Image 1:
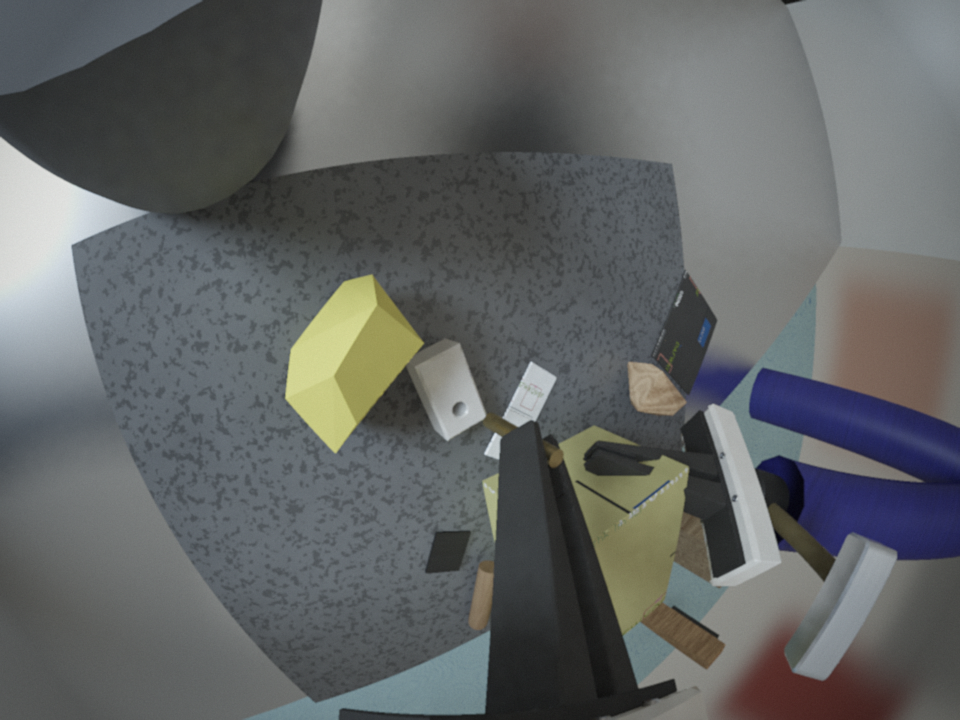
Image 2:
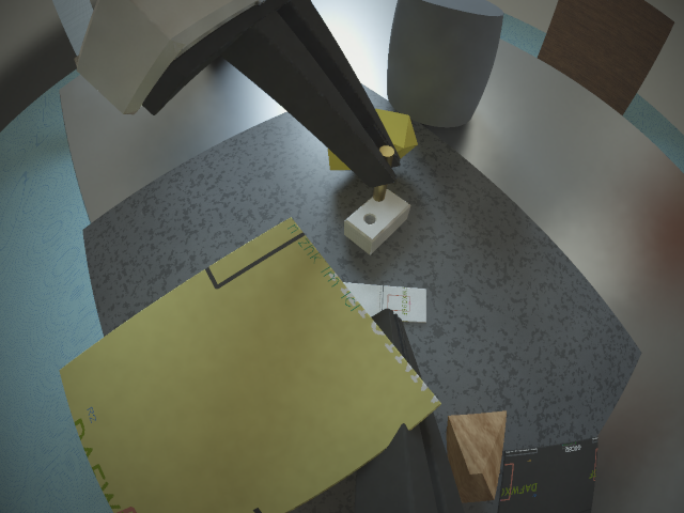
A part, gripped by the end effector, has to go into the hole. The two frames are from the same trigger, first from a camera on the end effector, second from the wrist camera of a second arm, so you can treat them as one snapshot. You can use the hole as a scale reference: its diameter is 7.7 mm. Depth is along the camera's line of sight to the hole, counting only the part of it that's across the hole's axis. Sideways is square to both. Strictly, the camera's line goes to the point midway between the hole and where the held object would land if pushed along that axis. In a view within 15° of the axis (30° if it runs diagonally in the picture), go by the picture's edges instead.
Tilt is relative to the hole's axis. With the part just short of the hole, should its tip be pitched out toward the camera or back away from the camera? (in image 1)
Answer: Back away from the camera

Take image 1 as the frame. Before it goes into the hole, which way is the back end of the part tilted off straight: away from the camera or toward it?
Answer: The back end is tilted 6° away from the camera.

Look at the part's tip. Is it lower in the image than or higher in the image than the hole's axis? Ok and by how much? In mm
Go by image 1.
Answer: 3.3 mm higher

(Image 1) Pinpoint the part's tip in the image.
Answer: (490, 420)

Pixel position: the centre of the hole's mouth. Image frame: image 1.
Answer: (460, 409)

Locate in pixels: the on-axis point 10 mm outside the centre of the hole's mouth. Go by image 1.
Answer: (469, 415)

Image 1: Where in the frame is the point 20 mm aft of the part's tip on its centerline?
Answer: (519, 437)

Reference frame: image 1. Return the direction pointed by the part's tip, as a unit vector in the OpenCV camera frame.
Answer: [-0.56, -0.22, 0.80]

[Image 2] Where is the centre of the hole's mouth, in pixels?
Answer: (370, 219)

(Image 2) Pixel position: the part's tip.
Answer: (378, 196)

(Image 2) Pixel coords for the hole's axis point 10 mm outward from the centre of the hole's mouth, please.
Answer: (371, 209)

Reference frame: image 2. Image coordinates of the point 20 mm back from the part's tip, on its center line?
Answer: (382, 176)

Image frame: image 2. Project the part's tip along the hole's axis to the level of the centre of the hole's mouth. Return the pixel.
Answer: (374, 220)

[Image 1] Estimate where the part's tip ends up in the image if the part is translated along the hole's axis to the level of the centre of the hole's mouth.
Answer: (464, 404)
